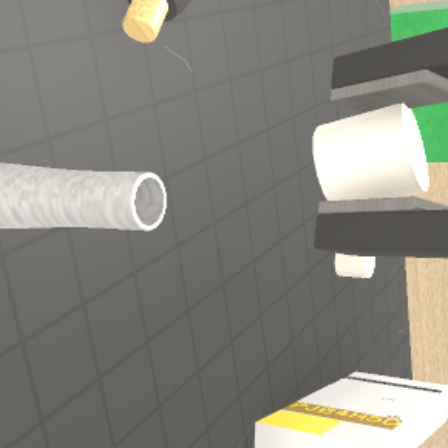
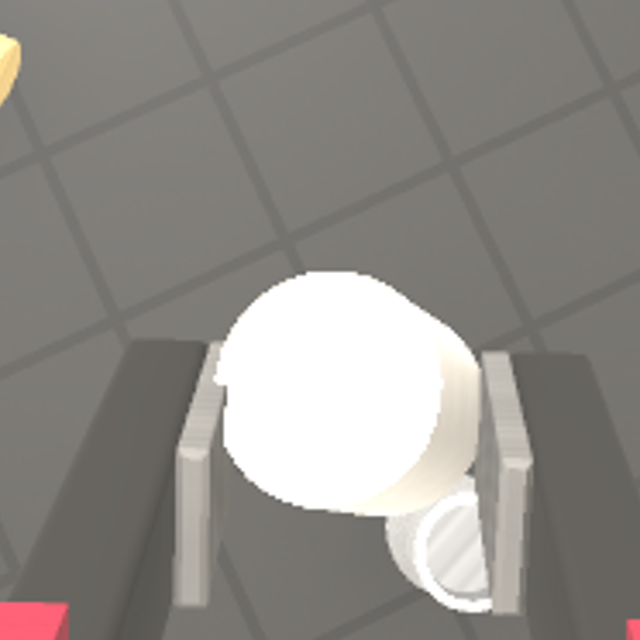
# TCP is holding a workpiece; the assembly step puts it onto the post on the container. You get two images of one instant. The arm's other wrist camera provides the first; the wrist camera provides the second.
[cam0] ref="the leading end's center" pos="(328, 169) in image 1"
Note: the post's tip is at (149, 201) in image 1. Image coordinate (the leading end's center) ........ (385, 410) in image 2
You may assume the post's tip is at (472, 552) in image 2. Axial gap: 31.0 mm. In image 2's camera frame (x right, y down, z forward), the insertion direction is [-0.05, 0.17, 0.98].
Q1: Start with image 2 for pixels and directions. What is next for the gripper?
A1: Tilt the workpiece's back end 15° right and 4° down in the image, pivoting on its leading end. Move the workpiece 0.89 cm right and 1.24 cm down in the image. Then push it straight on.
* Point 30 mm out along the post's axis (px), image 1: (290, 206)
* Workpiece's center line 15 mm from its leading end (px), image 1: (407, 149)
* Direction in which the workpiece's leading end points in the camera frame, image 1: [-0.90, 0.20, 0.39]
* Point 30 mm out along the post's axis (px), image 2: (498, 571)
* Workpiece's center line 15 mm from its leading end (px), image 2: (332, 390)
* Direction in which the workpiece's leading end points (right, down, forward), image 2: [0.21, 0.23, 0.95]
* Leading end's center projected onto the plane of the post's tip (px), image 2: (381, 420)
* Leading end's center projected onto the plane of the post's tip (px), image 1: (190, 167)

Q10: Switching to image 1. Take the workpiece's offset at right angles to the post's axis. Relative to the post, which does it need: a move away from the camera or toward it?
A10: toward

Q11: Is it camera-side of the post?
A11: No.
